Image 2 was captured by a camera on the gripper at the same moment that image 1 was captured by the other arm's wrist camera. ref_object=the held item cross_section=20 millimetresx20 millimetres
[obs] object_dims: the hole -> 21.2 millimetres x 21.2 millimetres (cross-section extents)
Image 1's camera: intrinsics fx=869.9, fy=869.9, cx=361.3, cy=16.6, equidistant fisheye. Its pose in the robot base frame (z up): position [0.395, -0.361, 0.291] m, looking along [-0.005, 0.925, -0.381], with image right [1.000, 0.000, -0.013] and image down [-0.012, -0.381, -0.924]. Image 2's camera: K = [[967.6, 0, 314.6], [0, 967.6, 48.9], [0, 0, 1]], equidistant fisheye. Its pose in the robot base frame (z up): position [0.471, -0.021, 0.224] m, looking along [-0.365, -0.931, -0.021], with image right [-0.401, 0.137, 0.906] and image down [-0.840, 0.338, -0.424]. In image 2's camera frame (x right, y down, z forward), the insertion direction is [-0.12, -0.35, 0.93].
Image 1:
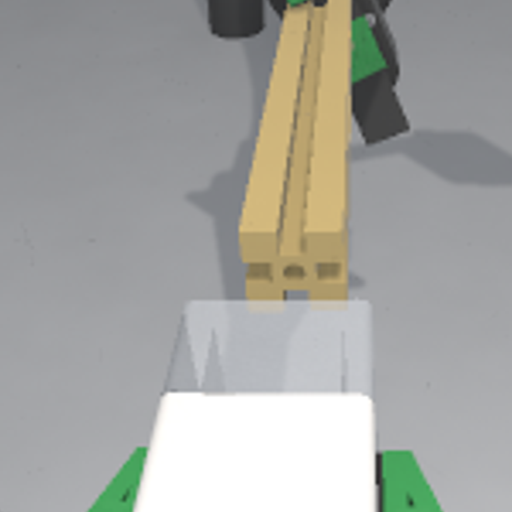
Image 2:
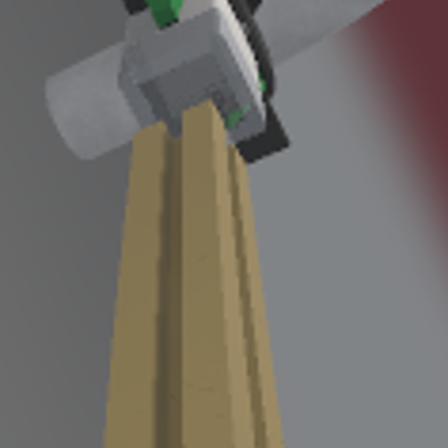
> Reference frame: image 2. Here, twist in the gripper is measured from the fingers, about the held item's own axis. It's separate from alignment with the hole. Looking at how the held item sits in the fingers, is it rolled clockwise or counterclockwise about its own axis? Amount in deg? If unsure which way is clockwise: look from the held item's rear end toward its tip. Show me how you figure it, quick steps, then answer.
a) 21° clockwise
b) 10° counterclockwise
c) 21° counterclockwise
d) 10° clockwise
Across its tip, its midline runs from (153, 166) to (229, 134)
Square in the fingers, that would run from (149, 153) to (233, 147)
So it's rolled about 21° counterclockwise
Answer: c
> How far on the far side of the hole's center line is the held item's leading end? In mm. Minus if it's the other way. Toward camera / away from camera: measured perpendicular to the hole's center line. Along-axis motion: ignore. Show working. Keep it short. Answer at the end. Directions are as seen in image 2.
Image 2: tip at (191, 150), hole at (192, 103)
Image 1: tip at (294, 273), hole at (283, 368)
Let g be the gap along the axis, d the offset away from image 2's camera, and s the offset to the right in image 2
s ≈ -0.5 mm
In image 2 it looks 11.1 mm out along the axis: 0.4 g + 0.92 d = 11.1
In image 1 it looks 18.9 mm out along the axis: 0.7 g - 0.4 d + 0.59 s = 18.9
Solving: g = 27.5 mm, d = 0.1 mm
Answer: +0.1
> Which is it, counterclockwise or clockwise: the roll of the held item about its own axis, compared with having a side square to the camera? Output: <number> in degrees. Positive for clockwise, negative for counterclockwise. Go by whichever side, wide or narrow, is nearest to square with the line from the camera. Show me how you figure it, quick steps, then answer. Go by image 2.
Across its tip, its midline runs from (153, 166) to (229, 134)
Square to the camera, that would run from (148, 150) to (233, 150)
So it's rolled about 25° counterclockwise
Answer: -25
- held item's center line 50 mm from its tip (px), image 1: (307, 147)
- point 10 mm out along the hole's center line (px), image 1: (287, 329)
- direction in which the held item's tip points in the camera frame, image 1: [0.00, 0.36, -0.93]
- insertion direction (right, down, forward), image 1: [0.00, 0.37, -0.93]
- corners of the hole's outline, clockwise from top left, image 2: (138, 86), (211, 53), (245, 120), (174, 152)
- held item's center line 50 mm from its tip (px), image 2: (192, 266)
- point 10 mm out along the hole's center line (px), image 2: (192, 119)
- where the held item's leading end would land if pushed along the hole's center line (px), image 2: (190, 104)
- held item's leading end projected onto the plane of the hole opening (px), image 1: (284, 370)
